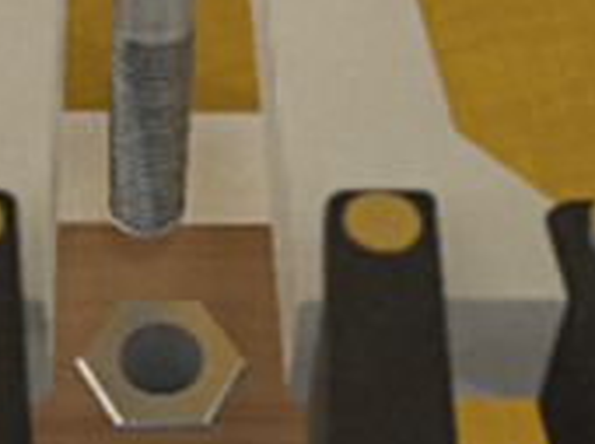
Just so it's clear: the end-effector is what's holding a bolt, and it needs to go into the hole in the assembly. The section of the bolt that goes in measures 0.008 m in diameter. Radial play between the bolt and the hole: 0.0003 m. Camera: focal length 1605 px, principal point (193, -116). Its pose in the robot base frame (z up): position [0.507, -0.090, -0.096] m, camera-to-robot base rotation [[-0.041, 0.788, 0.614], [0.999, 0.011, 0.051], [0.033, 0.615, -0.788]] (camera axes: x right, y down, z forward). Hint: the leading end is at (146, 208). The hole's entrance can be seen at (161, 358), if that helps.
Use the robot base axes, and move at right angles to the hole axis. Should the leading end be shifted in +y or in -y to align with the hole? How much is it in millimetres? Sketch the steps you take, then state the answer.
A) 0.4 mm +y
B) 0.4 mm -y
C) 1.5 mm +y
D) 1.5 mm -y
Move right ≈ 2.1 mm, along [0.00, 1.00, 0.05]
Move away from the camera ≈ -11.2 mm, along [0.00, 0.05, -1.00]
y: 2.1 × 1.0 + -11.2 × 0.05 = 1.5 mm
Answer: C
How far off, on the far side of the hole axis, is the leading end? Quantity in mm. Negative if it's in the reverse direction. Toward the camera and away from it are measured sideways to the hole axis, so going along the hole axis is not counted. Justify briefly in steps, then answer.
Leading end at (146, 208), hole at (161, 358)
Gap along the axis ≈ 9.2 mm
Pushed straight in, it lands at (144, 267)
Its miss has a component of 90.5 px away from the camera
Scale that way ≈ 8.06 px/mm
Offset = 90.5 / 8.06 = 11.2 mm
Answer: 11.2
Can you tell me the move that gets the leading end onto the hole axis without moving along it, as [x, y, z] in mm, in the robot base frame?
[0.0, 1.5, 11.3]
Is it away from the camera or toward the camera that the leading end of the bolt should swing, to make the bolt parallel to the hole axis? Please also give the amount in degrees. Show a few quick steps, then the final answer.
Leading end at (146, 208)
20 mm back along its center line: (151, 67)
If it were straight, that would be at (151, 67)
The difference has a component of 0.0 px toward the camera
At about 7.51 px/mm, that's 0.0 / 7.51 = 0.0 mm
Its rear end leans asin(0.0 / 20) = 0° that way
Answer: 0°
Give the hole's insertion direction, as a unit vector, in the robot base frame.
[1.00, 0.00, 0.00]
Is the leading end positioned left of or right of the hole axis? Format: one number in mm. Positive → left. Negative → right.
2.1
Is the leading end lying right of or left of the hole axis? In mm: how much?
2.1 mm left
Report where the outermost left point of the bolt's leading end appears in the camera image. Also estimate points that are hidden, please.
(109, 207)
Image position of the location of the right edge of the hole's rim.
(204, 359)
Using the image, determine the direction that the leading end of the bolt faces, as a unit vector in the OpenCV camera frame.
[-0.04, 0.79, 0.61]
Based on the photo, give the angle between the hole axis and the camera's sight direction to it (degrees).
36
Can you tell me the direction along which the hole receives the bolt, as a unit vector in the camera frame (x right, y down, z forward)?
[-0.04, 0.79, 0.61]
